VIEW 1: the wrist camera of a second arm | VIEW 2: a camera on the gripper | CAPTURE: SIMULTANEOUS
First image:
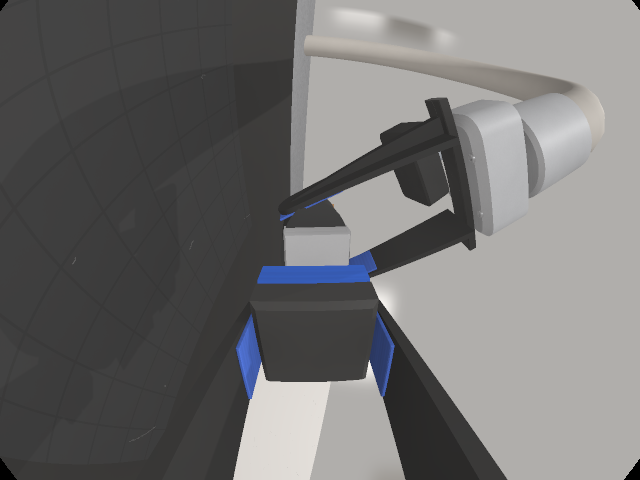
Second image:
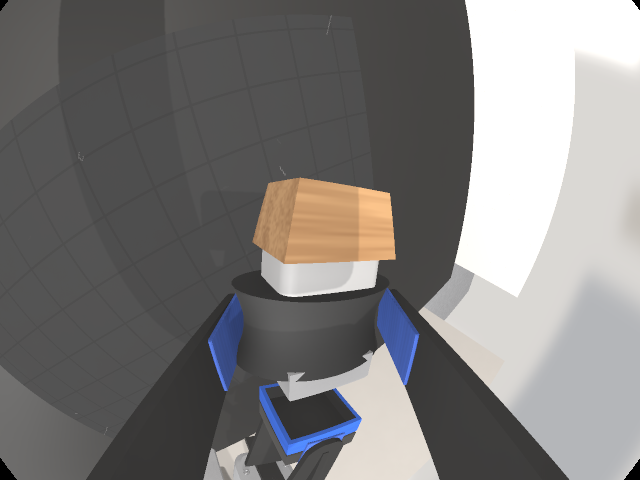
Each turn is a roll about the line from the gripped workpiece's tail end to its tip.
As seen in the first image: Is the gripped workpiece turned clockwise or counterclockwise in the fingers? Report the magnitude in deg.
Clockwise, 27 degrees
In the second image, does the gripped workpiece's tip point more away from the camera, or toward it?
Away
